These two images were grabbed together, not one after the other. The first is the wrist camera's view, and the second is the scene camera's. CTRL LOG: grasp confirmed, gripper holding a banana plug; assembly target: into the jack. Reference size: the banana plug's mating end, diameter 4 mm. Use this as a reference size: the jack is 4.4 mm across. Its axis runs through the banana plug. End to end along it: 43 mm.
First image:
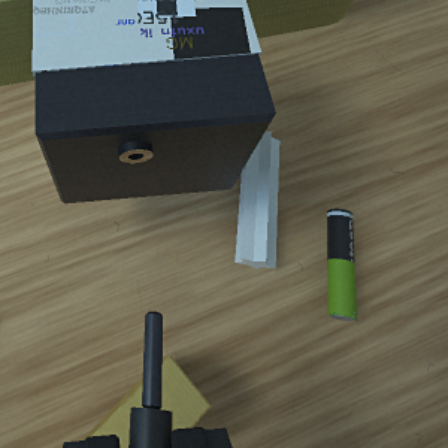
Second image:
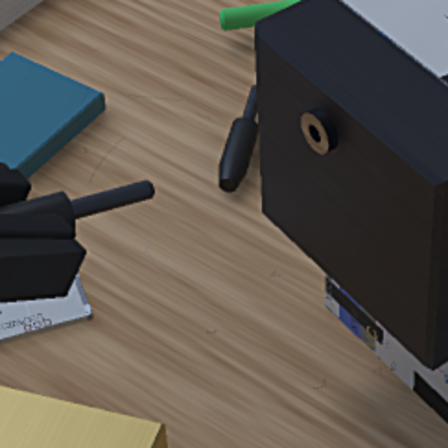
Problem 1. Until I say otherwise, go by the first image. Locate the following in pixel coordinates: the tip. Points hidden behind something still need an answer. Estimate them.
[154, 312]
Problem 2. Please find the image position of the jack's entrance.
[136, 156]
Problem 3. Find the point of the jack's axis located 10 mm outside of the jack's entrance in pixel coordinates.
[140, 190]
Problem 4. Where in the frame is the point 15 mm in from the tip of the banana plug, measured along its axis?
[152, 392]
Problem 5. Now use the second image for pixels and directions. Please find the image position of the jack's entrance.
[314, 133]
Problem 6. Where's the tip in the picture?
[151, 188]
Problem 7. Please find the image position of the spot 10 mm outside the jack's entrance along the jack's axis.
[277, 153]
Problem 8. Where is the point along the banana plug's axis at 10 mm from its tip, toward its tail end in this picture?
[105, 201]
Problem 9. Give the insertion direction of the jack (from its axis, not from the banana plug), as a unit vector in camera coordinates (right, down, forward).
[0.79, -0.44, 0.43]
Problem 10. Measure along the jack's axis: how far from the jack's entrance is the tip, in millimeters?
41 mm
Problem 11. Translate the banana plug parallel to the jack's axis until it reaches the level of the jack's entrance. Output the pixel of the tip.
[312, 106]
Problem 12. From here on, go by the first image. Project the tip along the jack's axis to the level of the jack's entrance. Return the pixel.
[134, 146]
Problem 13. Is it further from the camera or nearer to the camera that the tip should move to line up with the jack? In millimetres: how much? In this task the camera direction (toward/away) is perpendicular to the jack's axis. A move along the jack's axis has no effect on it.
7 mm further
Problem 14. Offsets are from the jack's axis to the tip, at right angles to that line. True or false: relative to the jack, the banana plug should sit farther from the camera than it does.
True
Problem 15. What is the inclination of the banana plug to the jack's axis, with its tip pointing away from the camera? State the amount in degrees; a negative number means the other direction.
+7
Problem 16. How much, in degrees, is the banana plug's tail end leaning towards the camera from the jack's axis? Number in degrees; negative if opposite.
+7
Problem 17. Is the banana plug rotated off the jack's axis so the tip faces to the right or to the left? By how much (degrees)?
9 degrees right
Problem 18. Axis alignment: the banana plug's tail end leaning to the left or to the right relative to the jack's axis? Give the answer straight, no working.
left
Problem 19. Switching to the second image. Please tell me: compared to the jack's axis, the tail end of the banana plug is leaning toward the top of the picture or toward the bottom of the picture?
up
